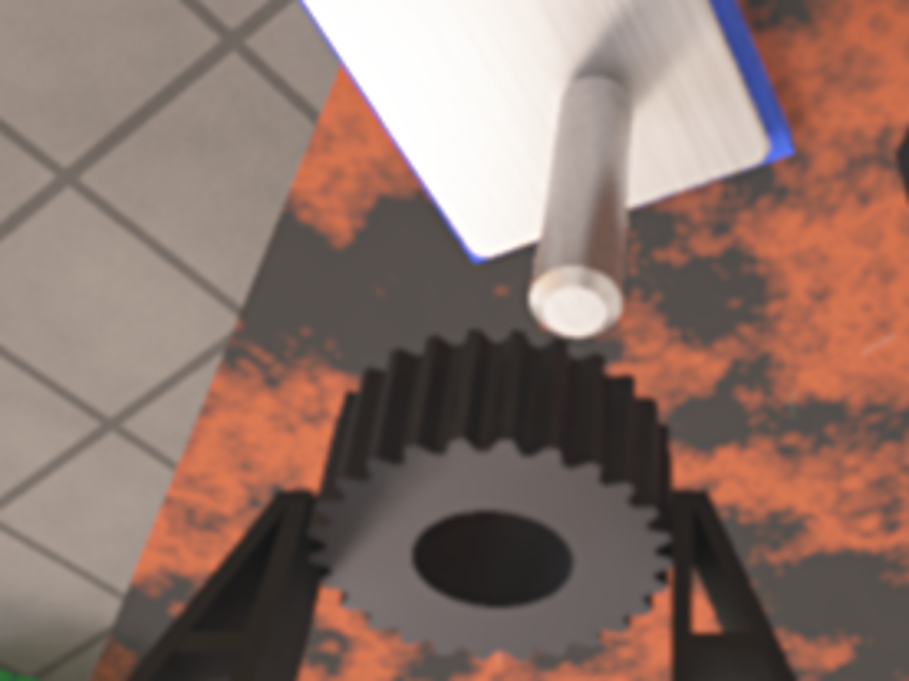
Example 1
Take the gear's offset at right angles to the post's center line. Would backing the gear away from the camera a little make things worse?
No

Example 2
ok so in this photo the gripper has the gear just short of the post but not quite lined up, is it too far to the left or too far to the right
too far to the left
